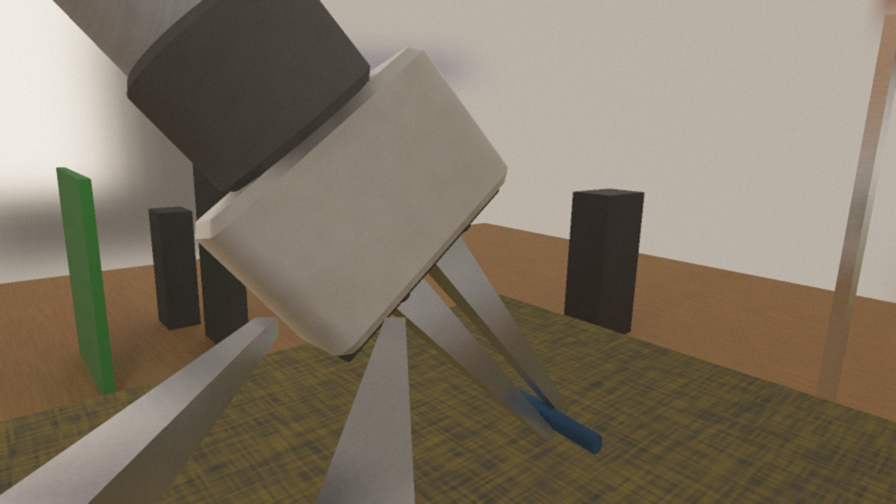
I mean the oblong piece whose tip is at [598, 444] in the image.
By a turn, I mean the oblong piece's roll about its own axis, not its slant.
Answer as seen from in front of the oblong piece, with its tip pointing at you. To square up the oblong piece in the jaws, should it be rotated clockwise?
No

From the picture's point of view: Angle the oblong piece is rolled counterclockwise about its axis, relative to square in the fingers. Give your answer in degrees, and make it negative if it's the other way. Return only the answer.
-18

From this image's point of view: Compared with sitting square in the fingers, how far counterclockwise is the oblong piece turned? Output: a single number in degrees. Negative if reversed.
-18
